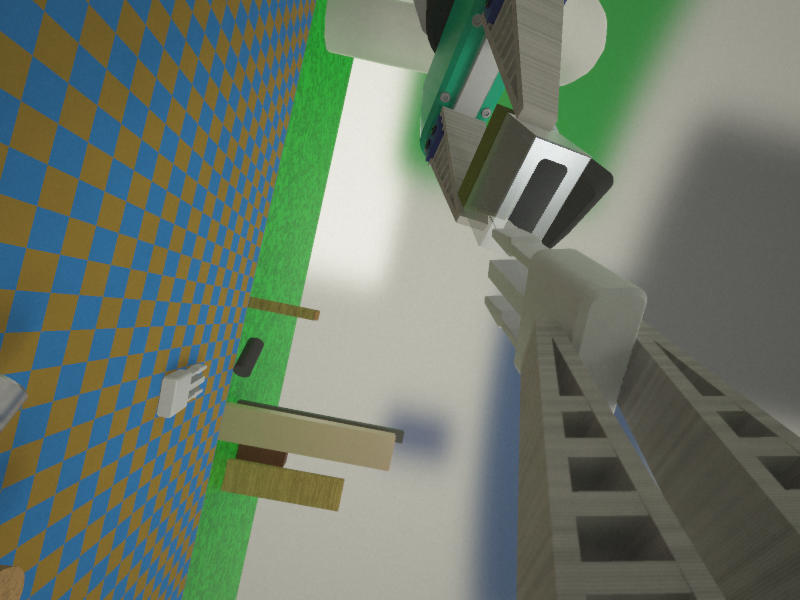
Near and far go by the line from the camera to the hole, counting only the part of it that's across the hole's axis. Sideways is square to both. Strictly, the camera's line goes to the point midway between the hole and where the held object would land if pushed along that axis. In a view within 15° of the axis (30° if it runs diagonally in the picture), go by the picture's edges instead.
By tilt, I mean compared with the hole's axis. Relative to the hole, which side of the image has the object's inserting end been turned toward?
Left
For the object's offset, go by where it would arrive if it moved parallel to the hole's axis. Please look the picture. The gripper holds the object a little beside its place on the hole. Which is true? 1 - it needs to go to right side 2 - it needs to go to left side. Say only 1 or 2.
1
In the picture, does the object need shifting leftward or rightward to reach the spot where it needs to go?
It needs shifting rightward.
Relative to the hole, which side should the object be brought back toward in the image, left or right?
Right
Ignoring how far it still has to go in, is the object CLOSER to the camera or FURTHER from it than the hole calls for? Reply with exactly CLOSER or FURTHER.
FURTHER
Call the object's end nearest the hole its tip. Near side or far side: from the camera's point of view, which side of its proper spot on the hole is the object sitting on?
Far side
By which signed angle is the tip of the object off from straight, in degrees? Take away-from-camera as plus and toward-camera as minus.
+7°
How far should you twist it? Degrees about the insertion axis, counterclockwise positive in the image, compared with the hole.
-17
